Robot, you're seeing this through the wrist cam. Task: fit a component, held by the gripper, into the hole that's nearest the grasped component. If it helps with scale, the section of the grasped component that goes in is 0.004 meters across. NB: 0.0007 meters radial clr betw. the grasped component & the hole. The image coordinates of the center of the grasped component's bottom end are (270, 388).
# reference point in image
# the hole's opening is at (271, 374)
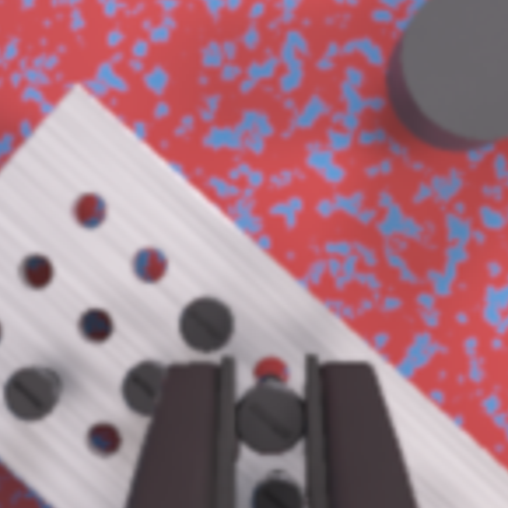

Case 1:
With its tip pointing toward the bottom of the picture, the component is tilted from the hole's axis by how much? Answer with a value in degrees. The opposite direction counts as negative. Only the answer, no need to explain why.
0
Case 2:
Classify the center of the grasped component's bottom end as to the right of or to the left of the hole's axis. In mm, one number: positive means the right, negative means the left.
-0.1
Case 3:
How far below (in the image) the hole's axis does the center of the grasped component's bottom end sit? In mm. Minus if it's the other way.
-0.5
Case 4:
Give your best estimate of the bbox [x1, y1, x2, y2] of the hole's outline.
[252, 356, 290, 393]
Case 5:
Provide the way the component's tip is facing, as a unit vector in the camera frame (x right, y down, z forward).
[-0.03, -0.06, 1.00]
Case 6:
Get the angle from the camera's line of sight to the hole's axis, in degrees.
7 degrees
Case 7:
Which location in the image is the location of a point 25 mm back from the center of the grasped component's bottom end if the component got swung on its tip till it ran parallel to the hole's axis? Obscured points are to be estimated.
(270, 420)
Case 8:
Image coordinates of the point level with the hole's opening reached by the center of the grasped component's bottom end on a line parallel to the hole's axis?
(270, 371)
